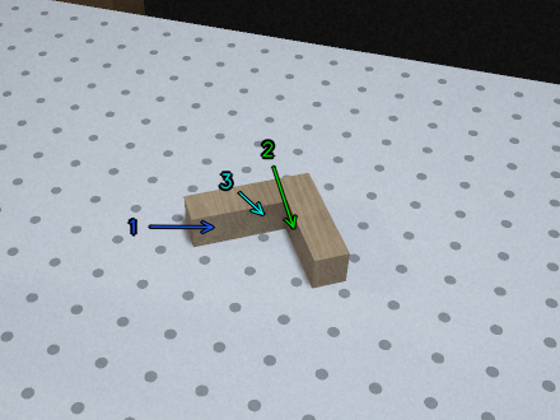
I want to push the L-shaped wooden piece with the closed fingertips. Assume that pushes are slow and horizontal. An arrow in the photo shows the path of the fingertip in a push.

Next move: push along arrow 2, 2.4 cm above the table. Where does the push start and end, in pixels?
From (273, 167) to (293, 227)

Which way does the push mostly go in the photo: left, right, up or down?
down

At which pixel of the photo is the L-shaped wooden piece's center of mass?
(275, 221)

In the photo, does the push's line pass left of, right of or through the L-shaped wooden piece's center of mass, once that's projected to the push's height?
Right of it

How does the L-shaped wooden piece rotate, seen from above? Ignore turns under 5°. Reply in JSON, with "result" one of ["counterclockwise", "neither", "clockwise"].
{"result": "clockwise"}
